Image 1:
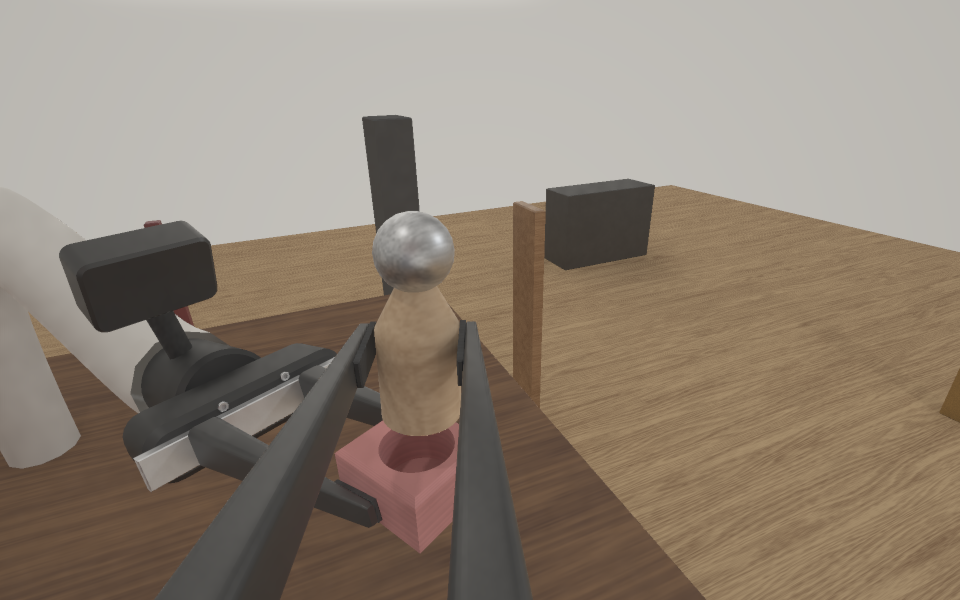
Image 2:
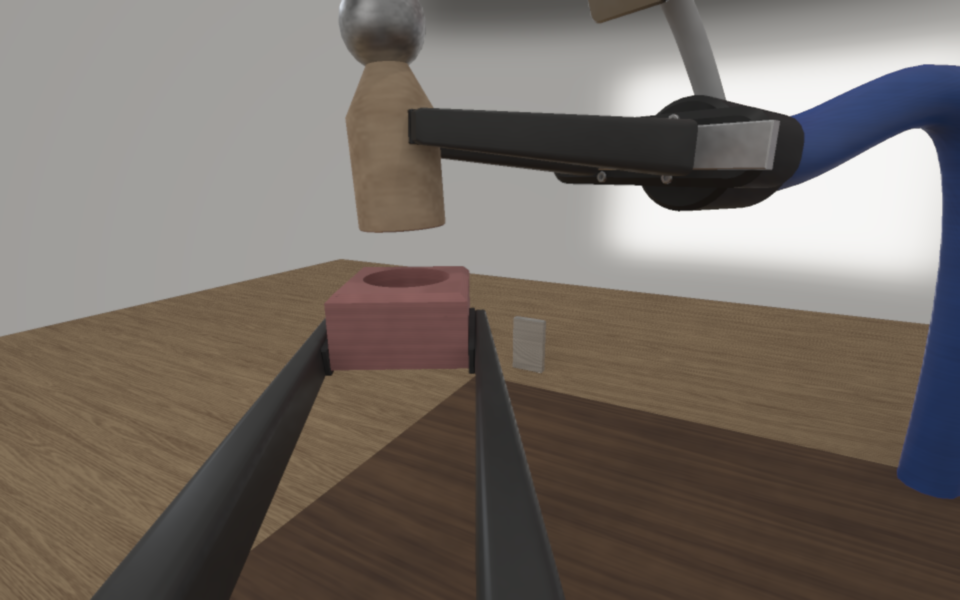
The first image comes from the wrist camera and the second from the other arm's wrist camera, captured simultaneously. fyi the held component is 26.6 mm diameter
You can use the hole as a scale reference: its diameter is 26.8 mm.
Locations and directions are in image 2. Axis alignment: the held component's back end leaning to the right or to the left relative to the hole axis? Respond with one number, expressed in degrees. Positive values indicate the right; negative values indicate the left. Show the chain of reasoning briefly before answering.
Leading end at x=402, y=226
50 mm back along its center line: x=385, y=48
If it were straight, that would be at x=393, y=48
The difference has a component of 7.9 px to the left
At about 3.62 px/mm, that's 7.9 / 3.62 = 2.2 mm
Its back end leans asin(2.2 / 50) = 3° that way, so its leading end points to the right
Answer: -3
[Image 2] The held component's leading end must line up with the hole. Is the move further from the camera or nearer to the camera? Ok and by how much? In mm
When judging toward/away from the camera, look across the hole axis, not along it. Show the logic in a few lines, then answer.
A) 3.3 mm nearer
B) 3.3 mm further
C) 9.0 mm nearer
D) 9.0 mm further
Image 2: leading end at x=402, y=226, hole at x=407, y=277
Image 1: leading end at x=422, y=411, hole at x=416, y=444
Let g be the gap along the axis, d the offset away from image 2's camera, and s the offset to the right in image 2
s ≈ -0.4 mm
In image 2 it looks 15.5 mm out along the axis: 0.98 g + 0.22 d = 15.5
In image 1 it looks 2.8 mm across the axis (right is positive): 0.76 d - 0.65 s = 2.8
Solving: g = 15.1 mm, d = 3.3 mm
Answer: A
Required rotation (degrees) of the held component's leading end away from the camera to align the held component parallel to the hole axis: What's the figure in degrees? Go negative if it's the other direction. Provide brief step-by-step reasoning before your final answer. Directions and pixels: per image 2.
Leading end at x=402, y=226
50 mm back along its center line: x=385, y=48
If it were straight, that would be at x=393, y=48
The difference has a component of 0.4 px further from the camera
At about 0.86 px/mm, that's 0.4 / 0.86 = 0.5 mm
Its back end leans asin(0.5 / 50) = 1° that way, so its leading end points nearer to the camera
Answer: 1
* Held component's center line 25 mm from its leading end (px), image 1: x=418, y=345
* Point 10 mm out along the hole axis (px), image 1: x=414, y=421
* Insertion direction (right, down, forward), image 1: [0.02, 0.91, 0.41]
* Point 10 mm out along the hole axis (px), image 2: x=405, y=245
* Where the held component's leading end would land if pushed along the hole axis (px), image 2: x=405, y=274
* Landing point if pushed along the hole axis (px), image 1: x=425, y=446
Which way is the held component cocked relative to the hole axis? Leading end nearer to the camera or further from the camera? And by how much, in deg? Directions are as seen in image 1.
Nearer, 2°
